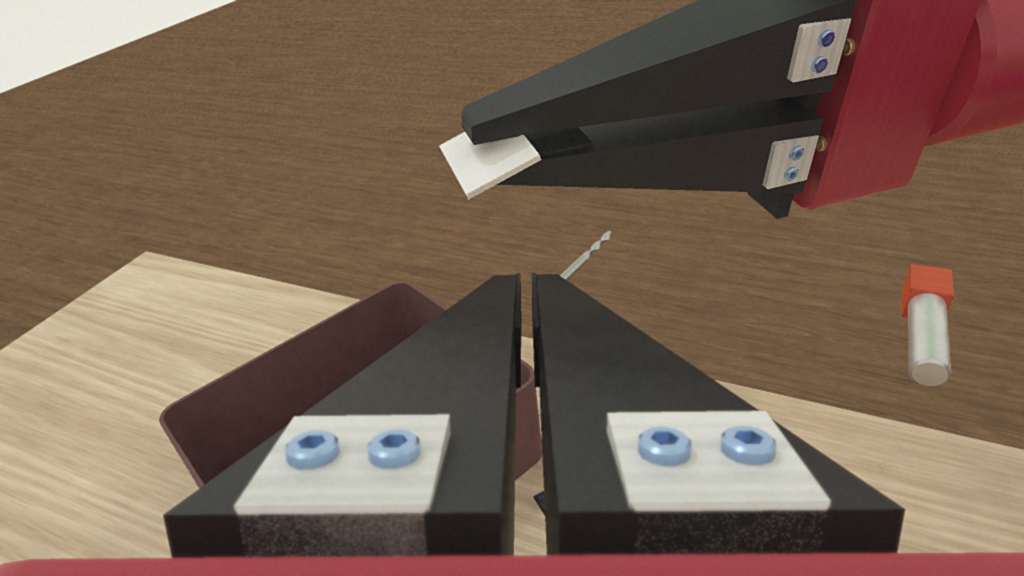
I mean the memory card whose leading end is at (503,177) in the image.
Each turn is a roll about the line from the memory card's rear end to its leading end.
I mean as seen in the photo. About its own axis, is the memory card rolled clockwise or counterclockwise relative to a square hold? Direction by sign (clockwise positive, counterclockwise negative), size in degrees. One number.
-19
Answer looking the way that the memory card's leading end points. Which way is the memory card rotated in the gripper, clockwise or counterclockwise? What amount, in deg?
19° clockwise
